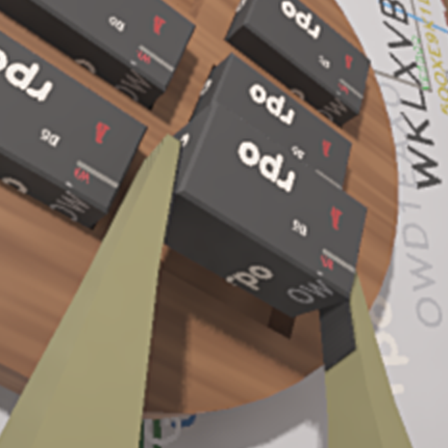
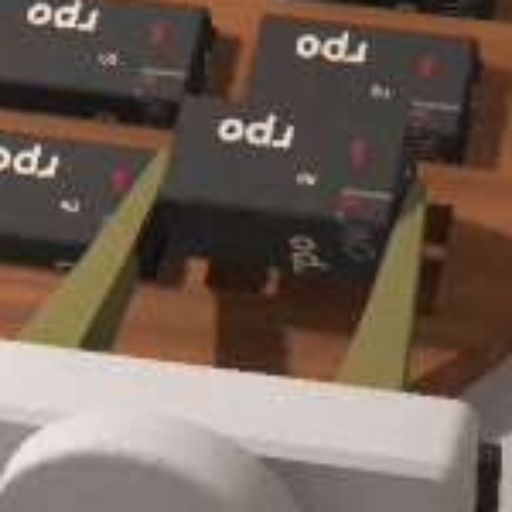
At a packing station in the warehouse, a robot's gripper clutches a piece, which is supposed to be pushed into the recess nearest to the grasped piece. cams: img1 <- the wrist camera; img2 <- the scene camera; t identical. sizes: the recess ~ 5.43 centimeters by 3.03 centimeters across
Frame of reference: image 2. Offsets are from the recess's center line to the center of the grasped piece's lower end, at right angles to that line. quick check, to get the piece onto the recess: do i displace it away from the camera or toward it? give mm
toward the camera, 2.5 mm
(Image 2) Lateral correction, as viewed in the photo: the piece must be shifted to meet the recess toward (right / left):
Right
